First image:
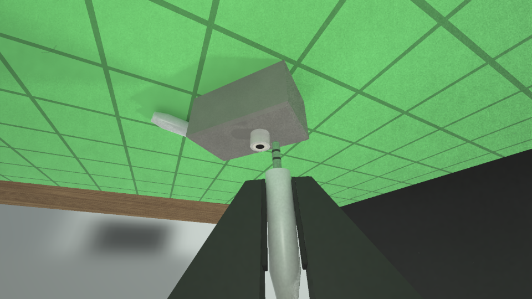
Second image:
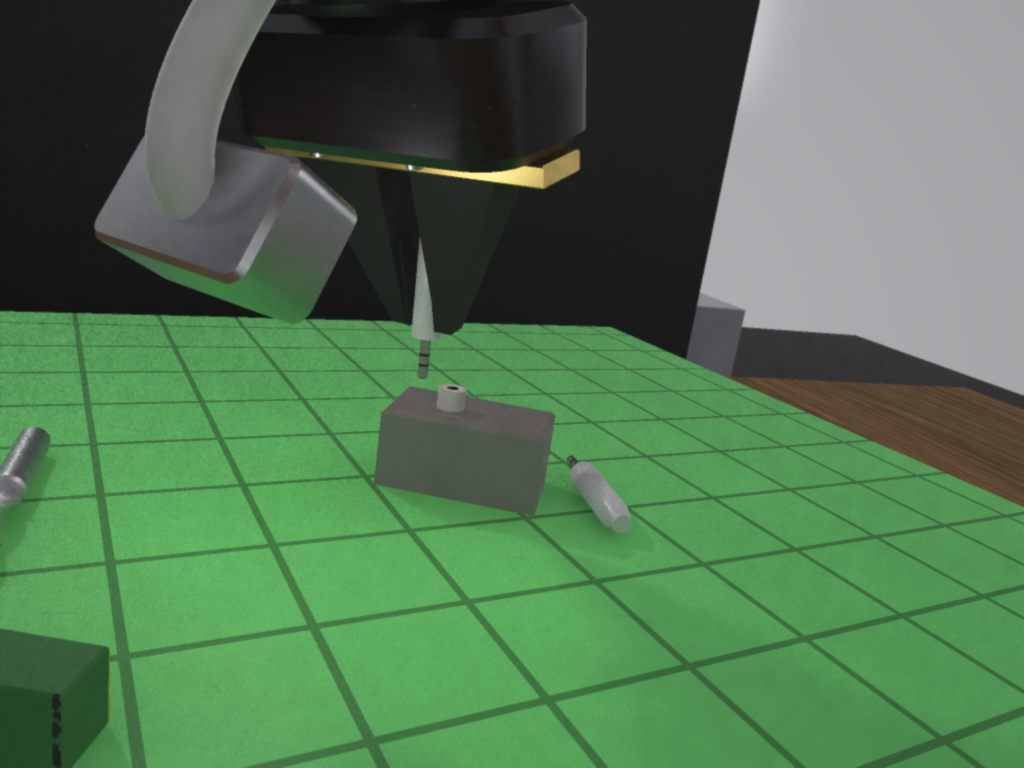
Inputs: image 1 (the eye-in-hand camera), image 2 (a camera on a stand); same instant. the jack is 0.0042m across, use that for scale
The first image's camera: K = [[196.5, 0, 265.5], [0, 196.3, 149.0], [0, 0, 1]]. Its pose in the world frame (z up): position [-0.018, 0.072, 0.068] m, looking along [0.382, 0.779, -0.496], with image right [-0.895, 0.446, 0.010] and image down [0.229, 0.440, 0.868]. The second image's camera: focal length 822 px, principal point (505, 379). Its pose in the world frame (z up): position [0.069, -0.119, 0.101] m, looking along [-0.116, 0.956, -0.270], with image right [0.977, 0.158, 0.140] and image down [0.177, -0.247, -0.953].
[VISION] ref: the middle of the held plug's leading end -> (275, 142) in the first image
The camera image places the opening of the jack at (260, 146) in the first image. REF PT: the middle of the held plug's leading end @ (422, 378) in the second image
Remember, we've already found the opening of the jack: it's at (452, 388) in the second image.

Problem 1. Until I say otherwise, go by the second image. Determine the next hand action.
Shift the held plug 10.5 mm right and 2.4 mm to the far side. Then guide it straight in.
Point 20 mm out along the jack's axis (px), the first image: (259, 187)
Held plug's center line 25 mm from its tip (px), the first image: (279, 201)
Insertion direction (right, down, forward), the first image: [-0.01, -0.87, 0.50]
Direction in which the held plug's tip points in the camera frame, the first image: [-0.04, -0.87, 0.50]
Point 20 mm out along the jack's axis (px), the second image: (460, 330)
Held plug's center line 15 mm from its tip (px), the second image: (426, 334)
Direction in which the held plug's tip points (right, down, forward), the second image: [-0.11, 0.96, 0.26]
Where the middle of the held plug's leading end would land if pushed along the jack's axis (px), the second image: (421, 386)
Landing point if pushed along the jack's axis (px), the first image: (275, 136)
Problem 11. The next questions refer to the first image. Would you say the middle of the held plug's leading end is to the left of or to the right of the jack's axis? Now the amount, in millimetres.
Right, 6.9 mm
